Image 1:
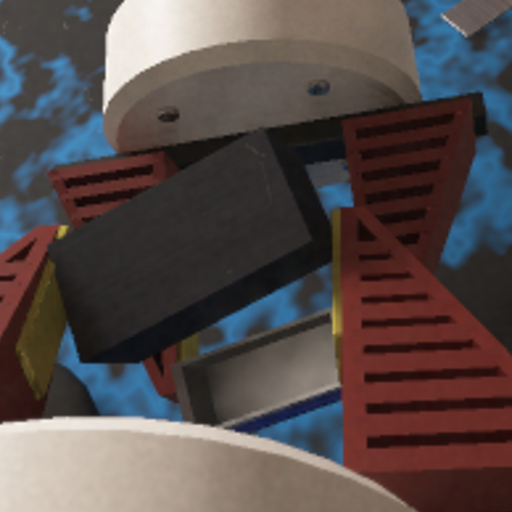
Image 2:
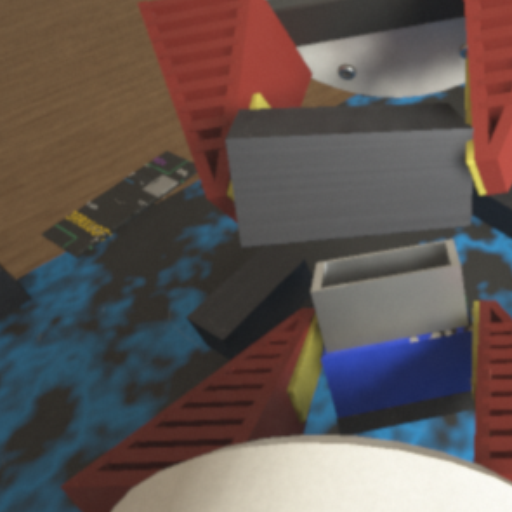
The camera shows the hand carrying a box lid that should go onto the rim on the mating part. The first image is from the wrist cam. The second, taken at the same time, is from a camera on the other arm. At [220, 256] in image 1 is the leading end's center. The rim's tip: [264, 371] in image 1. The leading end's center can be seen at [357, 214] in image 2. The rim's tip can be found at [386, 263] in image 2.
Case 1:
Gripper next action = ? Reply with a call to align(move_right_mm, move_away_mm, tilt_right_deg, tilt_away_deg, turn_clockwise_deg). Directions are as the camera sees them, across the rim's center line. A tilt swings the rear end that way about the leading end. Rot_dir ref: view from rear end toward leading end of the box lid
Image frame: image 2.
align(3.8, 17.9, -8, 2, 6)
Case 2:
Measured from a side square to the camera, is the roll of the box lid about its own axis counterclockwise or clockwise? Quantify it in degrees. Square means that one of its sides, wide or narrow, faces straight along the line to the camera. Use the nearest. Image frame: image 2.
Counterclockwise, 3.5 degrees
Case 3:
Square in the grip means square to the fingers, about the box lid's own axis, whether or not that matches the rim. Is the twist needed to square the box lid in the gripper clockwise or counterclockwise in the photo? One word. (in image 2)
clockwise
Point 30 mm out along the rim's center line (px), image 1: [223, 369]
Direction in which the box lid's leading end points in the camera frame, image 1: [0.28, 0.33, 0.90]
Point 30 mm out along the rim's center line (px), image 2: [363, 142]
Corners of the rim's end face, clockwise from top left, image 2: [316, 262], [453, 239], [460, 265], [310, 292]
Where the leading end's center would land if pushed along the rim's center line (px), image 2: [377, 308]
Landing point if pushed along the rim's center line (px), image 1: [248, 272]
